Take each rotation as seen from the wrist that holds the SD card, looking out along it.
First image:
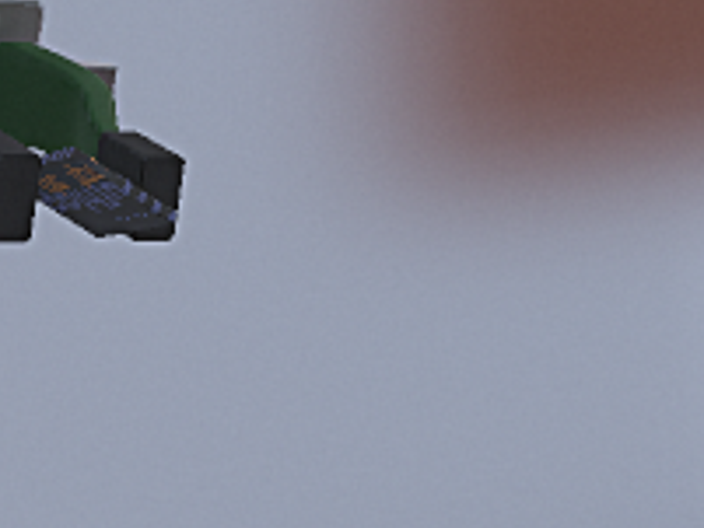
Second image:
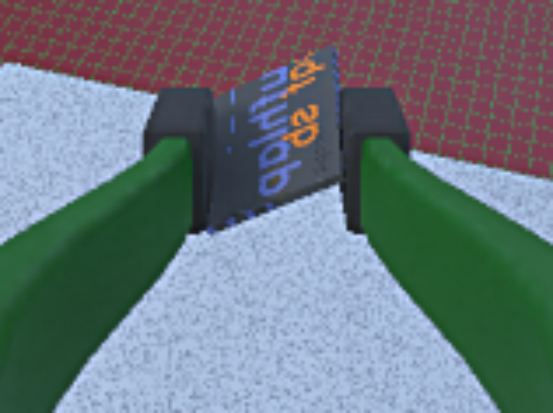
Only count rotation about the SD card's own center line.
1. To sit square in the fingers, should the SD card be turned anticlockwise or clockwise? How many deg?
29.8° clockwise

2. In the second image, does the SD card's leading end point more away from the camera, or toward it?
Away

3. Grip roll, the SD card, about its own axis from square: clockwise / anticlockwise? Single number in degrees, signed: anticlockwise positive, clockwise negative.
29.8
